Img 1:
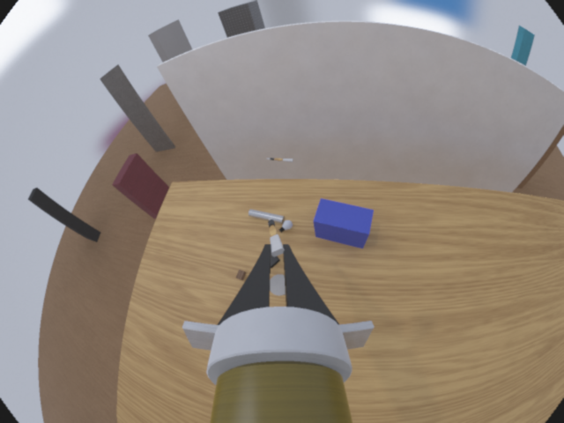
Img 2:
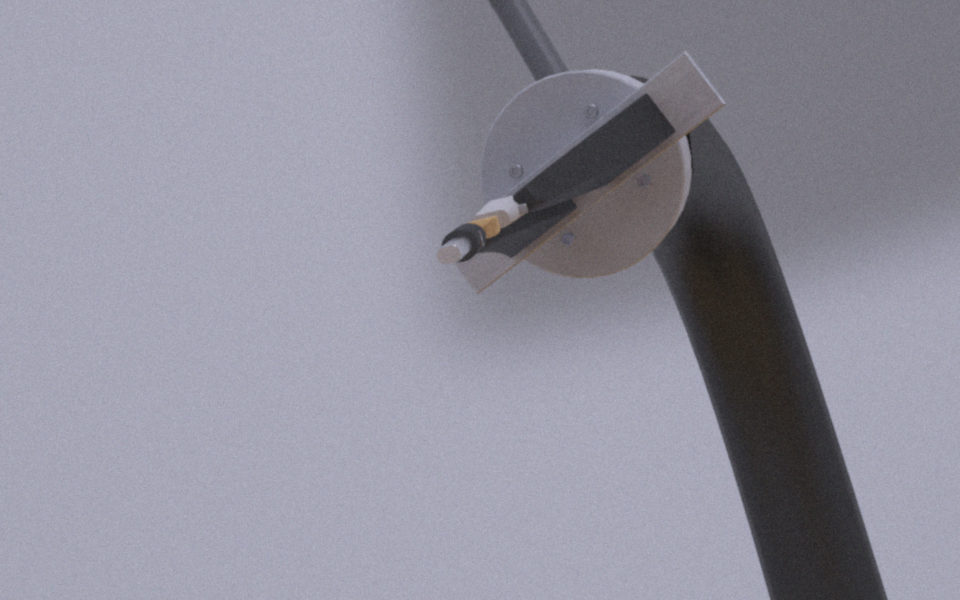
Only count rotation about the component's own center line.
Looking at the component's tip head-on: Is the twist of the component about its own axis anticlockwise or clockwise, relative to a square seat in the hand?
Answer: Clockwise
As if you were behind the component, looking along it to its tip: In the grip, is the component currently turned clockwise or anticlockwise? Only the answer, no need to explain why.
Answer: Anticlockwise
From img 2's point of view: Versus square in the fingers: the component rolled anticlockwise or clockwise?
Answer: Clockwise
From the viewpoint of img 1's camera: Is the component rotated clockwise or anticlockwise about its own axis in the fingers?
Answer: Anticlockwise
